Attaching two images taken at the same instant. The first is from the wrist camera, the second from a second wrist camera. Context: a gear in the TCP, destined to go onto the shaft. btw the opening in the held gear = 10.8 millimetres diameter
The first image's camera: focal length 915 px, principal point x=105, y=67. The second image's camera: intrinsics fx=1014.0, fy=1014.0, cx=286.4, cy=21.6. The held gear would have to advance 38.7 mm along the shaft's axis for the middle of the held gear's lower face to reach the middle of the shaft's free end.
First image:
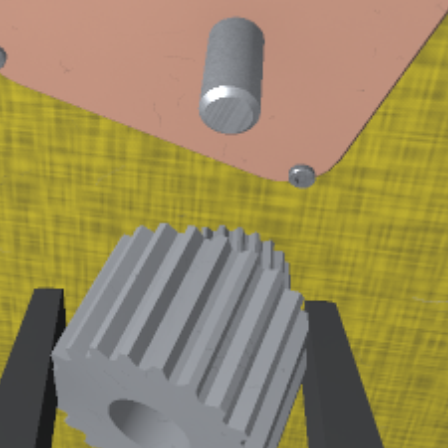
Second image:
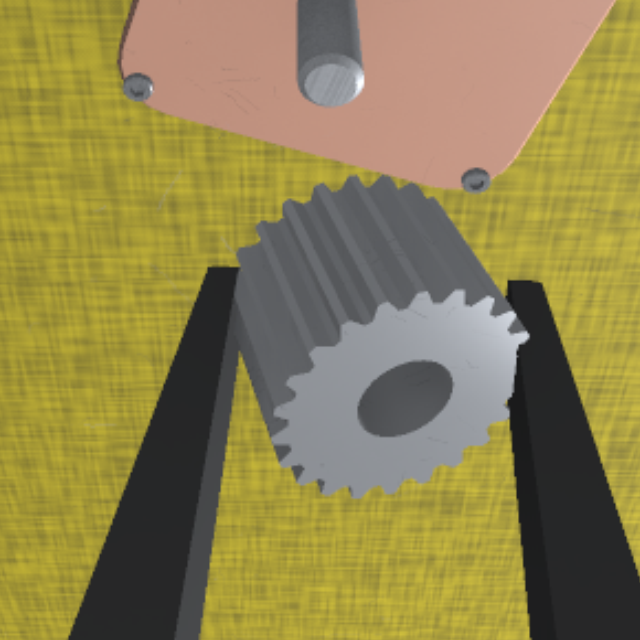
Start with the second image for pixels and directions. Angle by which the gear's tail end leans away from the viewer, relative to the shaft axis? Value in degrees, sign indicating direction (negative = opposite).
-4
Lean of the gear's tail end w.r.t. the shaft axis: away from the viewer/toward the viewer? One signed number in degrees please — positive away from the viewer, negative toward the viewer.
-4
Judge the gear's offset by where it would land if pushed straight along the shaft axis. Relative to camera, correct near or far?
Far
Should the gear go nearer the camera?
No
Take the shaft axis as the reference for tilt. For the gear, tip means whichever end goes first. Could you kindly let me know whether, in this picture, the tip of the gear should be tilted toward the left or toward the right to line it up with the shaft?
The tip should be tilted toward the right.
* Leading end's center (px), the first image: x=210, y=301
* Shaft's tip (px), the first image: x=228, y=115
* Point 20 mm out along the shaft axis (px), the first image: x=220, y=199
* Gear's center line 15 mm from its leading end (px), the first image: x=164, y=395
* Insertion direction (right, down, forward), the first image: [0.17, -0.59, 0.79]
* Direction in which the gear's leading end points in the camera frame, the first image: [0.45, -0.60, 0.66]
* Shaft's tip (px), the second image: x=330, y=85
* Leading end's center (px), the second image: x=342, y=274
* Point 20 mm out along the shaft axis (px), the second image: x=335, y=173
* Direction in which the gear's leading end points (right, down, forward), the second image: [-0.29, -0.45, 0.84]
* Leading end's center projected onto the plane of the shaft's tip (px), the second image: x=331, y=81
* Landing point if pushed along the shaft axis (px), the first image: x=228, y=118
